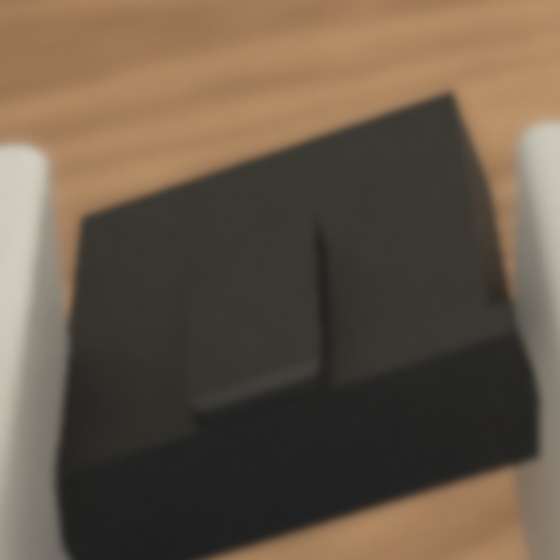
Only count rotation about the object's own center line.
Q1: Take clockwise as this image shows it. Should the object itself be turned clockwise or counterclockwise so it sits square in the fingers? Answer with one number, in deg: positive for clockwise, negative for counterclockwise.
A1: 19
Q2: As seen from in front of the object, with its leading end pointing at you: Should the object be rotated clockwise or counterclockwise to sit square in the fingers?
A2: Counterclockwise
